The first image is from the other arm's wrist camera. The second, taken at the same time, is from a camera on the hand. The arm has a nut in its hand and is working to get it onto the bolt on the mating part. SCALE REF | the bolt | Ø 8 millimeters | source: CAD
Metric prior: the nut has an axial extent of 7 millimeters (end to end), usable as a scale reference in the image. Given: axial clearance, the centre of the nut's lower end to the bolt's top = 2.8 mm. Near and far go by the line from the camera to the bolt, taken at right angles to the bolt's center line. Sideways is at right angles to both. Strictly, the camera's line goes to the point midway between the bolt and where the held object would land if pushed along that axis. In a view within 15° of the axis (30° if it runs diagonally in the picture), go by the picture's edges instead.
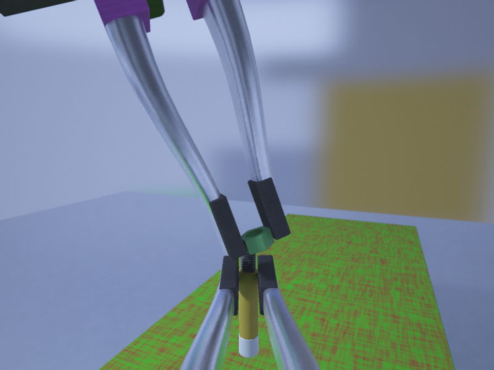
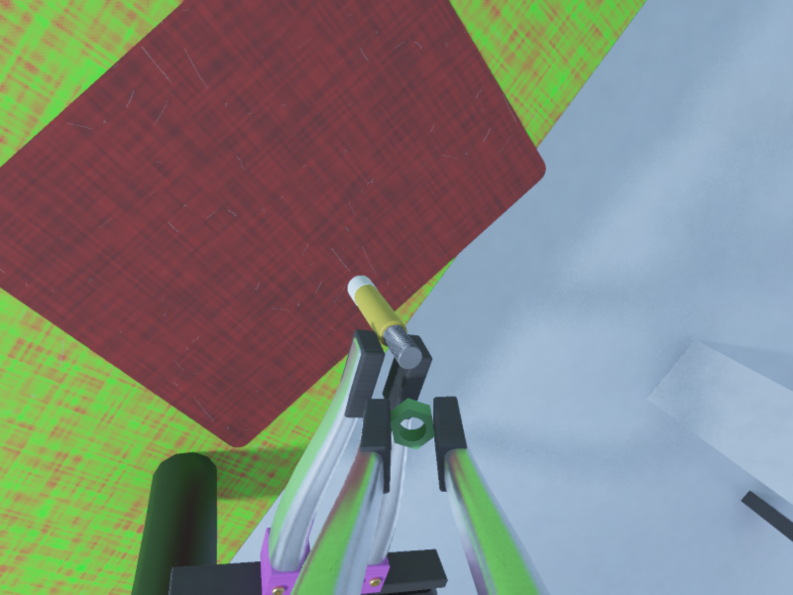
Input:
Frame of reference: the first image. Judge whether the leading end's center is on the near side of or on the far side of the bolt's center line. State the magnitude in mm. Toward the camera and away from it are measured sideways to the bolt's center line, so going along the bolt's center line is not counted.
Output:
20 mm to the near side

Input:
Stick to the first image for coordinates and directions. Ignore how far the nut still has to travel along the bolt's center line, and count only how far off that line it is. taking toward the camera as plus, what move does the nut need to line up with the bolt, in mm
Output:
-20 mm

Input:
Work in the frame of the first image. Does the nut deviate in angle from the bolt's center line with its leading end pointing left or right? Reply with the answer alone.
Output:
Right

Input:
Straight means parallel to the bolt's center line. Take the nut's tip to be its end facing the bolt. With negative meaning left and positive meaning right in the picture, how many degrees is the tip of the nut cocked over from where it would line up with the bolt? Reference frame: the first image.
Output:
19.2°
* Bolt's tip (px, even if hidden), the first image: (248, 238)
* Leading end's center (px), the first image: (259, 246)
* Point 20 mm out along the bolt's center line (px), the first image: (247, 199)
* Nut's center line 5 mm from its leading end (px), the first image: (255, 236)
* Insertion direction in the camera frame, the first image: [0.01, 0.99, 0.16]
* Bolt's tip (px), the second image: (410, 358)
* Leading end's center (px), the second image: (412, 417)
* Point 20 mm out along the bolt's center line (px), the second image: (434, 392)
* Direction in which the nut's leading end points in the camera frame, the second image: [0.00, -0.30, 0.95]
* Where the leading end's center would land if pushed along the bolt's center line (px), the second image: (409, 413)
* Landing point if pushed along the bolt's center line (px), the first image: (259, 252)

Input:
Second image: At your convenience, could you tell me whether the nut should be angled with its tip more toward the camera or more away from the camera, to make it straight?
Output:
Toward

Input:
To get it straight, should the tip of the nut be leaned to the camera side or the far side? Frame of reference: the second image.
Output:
Lean it 13.1° to the camera side.
